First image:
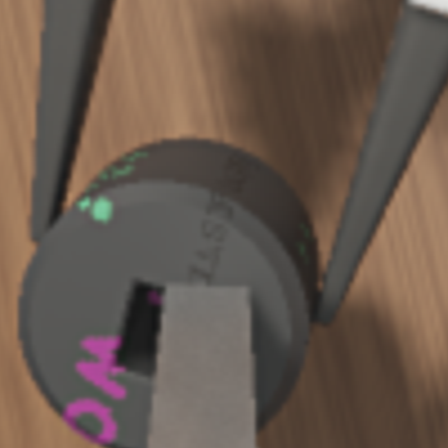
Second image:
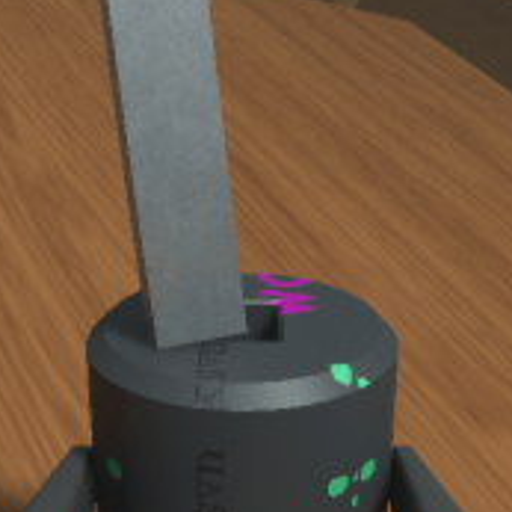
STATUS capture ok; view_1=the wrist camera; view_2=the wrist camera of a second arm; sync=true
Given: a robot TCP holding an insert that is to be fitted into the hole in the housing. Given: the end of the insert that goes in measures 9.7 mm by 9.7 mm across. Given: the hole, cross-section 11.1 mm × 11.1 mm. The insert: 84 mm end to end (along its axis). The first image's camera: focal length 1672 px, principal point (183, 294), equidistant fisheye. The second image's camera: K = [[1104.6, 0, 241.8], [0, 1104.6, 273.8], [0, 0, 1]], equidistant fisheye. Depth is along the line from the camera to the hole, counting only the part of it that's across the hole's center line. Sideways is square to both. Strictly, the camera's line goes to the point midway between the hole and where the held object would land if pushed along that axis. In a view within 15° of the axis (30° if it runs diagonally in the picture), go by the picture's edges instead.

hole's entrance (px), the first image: (168, 339)
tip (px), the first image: (205, 325)
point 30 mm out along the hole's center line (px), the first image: (129, 426)
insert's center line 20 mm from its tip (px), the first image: (204, 384)
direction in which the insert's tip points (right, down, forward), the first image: [0.02, -0.30, 0.95]
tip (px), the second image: (194, 324)
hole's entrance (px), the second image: (229, 319)
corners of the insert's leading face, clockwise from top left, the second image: (145, 316), (228, 301), (247, 332), (157, 349)
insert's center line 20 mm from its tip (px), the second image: (171, 148)
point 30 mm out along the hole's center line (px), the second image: (228, 55)
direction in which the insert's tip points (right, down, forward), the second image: [0.11, 0.93, 0.35]
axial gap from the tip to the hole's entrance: 0.8 mm
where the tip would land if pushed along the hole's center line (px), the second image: (194, 330)
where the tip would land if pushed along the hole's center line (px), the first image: (206, 323)
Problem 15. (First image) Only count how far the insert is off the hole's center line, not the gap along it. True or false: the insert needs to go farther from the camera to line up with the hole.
True
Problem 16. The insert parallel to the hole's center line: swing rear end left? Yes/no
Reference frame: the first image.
yes
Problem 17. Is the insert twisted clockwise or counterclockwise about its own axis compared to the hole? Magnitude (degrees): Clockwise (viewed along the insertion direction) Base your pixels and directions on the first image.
13° counterclockwise
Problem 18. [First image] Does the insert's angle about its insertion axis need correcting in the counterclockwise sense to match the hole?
No.
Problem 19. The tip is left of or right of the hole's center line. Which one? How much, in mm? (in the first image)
3.4 mm right
